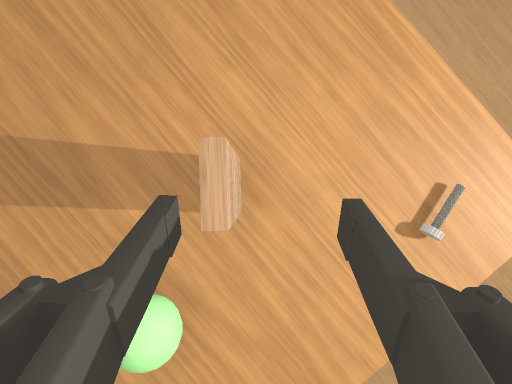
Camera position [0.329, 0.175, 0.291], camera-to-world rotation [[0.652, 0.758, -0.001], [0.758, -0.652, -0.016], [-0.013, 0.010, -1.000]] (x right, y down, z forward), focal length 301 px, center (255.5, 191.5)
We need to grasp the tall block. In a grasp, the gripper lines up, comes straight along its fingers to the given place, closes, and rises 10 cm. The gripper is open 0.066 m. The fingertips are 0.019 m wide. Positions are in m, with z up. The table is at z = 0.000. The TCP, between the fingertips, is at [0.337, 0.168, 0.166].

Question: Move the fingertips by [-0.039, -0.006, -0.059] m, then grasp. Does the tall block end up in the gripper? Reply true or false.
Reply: true

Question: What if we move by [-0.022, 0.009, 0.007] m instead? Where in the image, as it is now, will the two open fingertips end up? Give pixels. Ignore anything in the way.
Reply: [157, 159] and [326, 162]

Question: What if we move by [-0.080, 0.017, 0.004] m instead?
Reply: [79, 37] and [243, 39]

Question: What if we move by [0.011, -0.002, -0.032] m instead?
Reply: [206, 229] and [333, 231]

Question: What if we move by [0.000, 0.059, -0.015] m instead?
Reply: [283, 130] and [427, 132]
